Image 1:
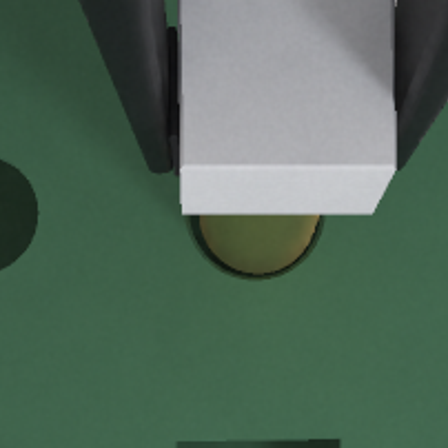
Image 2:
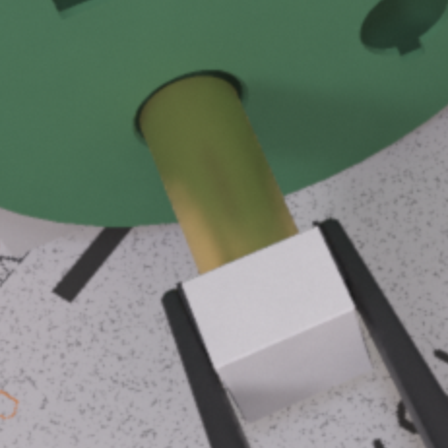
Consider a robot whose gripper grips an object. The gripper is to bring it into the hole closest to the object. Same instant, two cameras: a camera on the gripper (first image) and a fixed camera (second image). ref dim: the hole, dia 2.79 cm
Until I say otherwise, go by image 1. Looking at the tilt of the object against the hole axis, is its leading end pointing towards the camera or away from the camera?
away
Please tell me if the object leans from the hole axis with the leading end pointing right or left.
left
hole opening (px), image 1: (255, 209)
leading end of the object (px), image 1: (257, 214)
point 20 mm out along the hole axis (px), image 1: (257, 175)
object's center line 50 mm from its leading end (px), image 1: (274, 127)
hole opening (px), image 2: (191, 111)
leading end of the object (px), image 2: (189, 111)
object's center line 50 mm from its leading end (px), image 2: (257, 271)
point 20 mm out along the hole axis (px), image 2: (220, 172)
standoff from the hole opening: 1 mm
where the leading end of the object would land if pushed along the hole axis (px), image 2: (188, 109)
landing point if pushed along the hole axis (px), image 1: (257, 216)
